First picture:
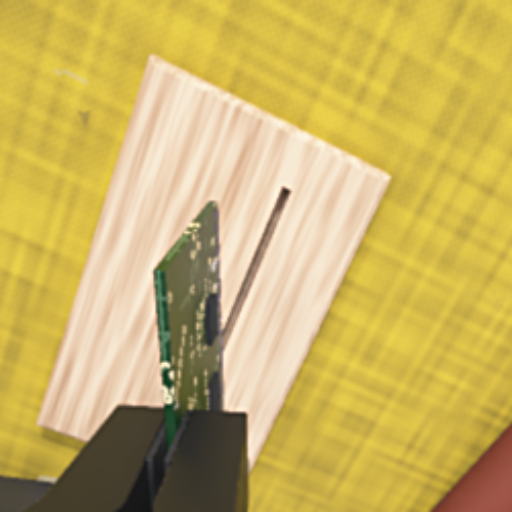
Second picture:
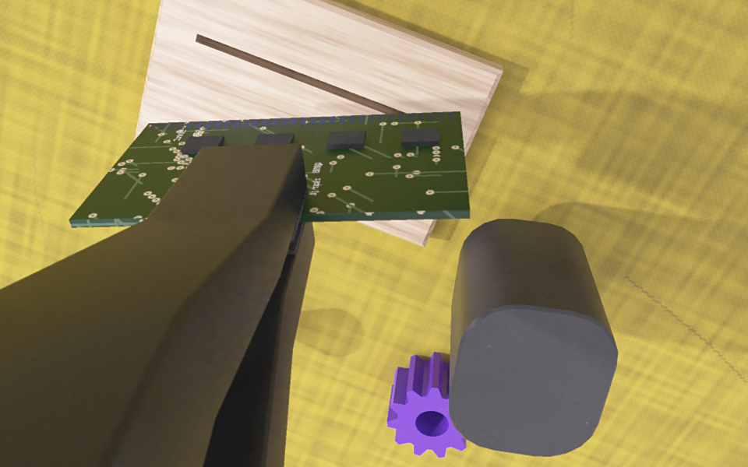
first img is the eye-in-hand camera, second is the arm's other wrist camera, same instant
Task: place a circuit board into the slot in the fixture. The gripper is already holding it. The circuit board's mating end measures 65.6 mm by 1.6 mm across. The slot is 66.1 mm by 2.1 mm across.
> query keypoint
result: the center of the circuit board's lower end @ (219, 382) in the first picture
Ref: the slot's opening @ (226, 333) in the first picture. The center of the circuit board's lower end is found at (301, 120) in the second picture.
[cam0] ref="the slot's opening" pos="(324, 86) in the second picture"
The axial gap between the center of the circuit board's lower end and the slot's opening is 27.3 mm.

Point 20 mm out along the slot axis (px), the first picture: (222, 367)
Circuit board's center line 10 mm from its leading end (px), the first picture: (210, 405)
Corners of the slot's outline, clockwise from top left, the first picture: (280, 189), (290, 194), (180, 454), (172, 451)
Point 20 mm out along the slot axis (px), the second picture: (308, 109)
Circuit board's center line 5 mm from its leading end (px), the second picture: (297, 130)
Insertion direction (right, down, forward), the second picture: [0.12, -0.44, 0.89]
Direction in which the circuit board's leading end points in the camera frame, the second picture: [0.07, -0.55, 0.83]
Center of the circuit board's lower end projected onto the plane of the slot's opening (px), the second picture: (325, 87)
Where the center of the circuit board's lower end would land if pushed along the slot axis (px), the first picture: (225, 334)

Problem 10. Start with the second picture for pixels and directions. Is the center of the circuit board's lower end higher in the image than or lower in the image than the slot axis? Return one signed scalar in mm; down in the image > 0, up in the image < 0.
0.2

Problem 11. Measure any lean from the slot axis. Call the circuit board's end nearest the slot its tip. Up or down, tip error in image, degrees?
Up 7°

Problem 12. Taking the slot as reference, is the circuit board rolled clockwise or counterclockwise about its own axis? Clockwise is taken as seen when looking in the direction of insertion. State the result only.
Counterclockwise

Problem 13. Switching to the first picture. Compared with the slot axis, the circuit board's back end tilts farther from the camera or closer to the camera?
Farther

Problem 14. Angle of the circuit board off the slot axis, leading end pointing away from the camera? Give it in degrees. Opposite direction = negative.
-3

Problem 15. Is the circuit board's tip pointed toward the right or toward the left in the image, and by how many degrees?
Toward the right, 7°
